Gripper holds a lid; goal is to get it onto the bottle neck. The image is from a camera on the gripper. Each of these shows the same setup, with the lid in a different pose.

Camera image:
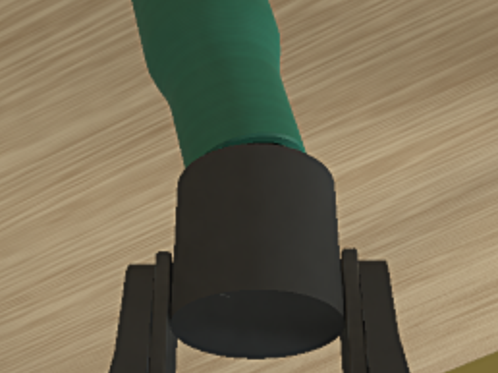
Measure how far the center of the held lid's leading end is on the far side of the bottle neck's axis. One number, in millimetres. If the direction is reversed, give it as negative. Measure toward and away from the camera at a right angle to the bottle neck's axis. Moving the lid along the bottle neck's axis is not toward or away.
-2.7
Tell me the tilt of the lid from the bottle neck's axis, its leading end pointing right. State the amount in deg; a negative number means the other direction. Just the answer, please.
13
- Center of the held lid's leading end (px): [255, 188]
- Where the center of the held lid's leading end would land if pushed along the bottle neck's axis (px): [248, 163]
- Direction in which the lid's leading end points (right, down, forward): [0.00, -0.85, 0.53]

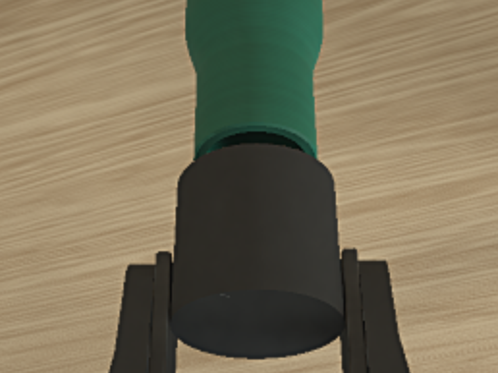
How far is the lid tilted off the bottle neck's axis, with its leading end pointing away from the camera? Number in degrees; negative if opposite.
0
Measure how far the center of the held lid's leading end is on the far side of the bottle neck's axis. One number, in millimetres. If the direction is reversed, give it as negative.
0.0
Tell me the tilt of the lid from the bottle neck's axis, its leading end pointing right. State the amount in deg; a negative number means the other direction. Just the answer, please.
0
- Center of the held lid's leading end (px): [255, 188]
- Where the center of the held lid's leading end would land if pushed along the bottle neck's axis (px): [255, 162]
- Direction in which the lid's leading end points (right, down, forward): [0.00, -0.85, 0.53]

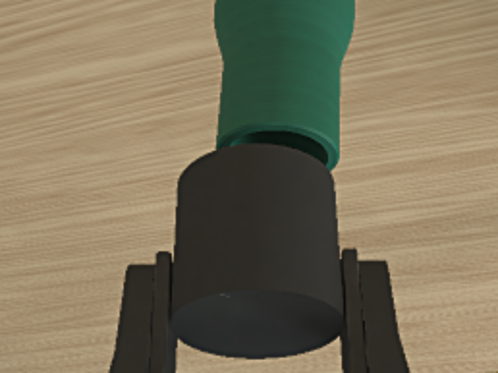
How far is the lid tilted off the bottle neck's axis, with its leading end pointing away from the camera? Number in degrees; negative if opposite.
5
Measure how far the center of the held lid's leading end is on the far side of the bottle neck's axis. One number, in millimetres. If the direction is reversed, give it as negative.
0.0
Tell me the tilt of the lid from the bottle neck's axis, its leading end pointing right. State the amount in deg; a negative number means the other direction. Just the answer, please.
-4
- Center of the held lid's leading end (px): [255, 188]
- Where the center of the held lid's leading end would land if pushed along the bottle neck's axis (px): [257, 156]
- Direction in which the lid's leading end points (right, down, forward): [0.00, -0.85, 0.53]
